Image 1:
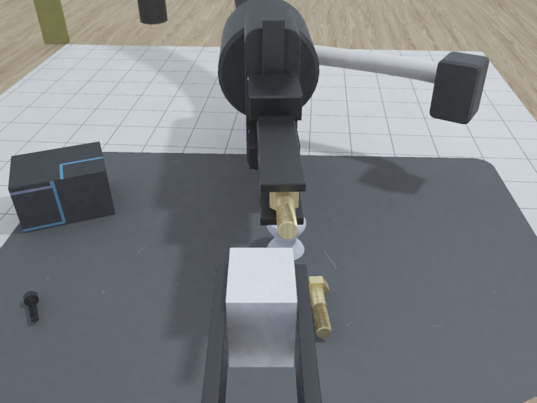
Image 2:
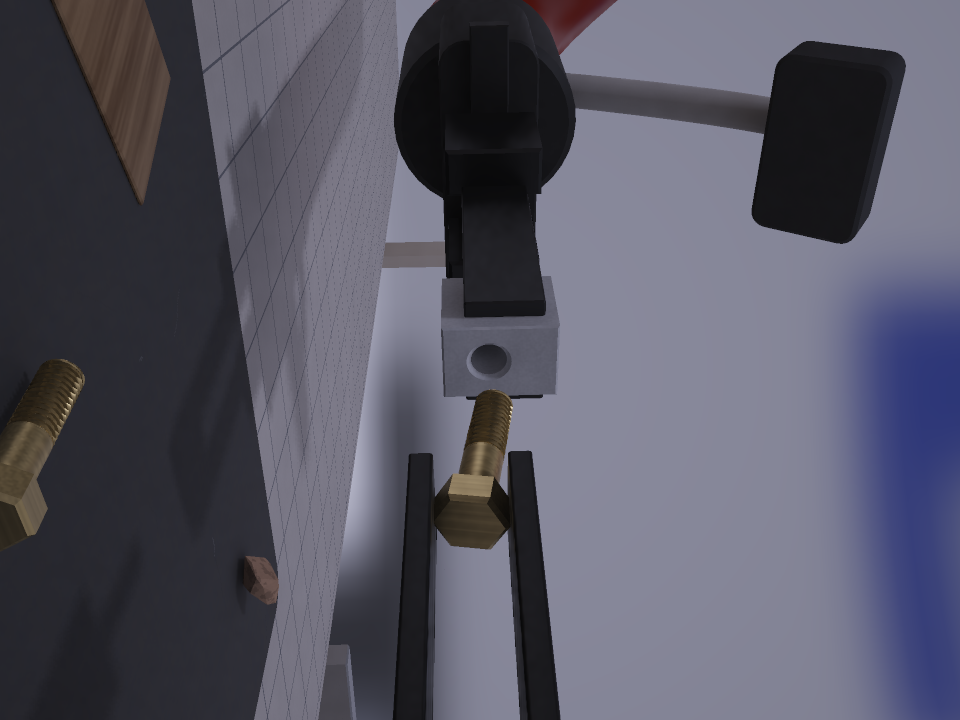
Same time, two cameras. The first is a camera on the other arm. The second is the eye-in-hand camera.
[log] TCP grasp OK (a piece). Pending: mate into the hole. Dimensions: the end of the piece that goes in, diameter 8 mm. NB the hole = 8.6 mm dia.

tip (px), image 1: x=287, y=230
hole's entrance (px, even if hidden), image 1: x=262, y=285
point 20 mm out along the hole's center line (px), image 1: x=262, y=247
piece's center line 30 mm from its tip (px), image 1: x=284, y=198
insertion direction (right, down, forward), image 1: [0.00, 0.56, -0.83]
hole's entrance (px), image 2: x=489, y=361
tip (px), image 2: x=494, y=404
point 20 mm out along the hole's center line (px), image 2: x=492, y=412
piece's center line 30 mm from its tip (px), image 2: x=473, y=505
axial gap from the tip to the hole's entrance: 30 mm
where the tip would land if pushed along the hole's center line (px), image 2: x=489, y=326
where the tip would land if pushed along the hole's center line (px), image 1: x=291, y=285
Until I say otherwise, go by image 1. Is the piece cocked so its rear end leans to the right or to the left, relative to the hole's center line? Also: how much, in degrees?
left, 1 deg
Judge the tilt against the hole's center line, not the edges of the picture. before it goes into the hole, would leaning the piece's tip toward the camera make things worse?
yes
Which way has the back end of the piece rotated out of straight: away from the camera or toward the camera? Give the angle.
Away from the camera, 9°
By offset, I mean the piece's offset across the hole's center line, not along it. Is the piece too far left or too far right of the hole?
right
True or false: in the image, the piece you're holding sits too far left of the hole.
False
